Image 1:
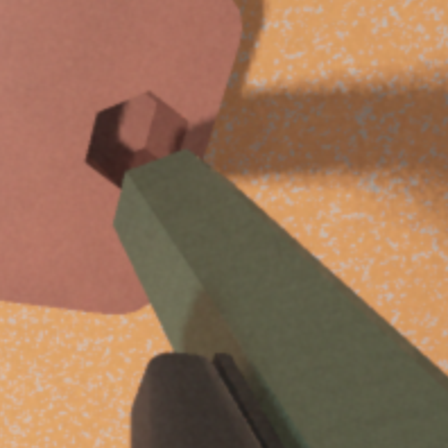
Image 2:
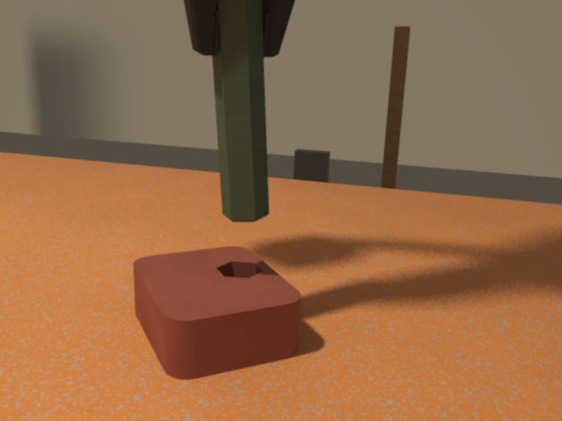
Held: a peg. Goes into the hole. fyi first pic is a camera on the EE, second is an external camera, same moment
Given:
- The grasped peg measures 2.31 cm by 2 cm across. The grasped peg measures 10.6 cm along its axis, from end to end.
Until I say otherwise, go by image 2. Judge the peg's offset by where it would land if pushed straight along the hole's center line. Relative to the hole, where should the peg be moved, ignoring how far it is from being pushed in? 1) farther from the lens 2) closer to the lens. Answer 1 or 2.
1

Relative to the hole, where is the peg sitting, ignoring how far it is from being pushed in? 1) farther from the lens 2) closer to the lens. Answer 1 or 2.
2

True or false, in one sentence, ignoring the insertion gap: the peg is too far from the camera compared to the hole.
False, it is not too far from the camera.

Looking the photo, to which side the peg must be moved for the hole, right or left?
Left

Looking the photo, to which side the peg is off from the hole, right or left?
Right

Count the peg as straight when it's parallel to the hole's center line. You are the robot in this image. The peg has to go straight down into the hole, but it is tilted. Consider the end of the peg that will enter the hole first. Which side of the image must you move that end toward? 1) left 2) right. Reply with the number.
1

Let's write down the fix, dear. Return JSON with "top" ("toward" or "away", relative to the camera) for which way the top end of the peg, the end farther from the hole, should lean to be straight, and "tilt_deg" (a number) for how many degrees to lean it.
{"top": "away", "tilt_deg": 2}

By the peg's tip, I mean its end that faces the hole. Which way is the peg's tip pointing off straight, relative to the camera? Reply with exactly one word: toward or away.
away
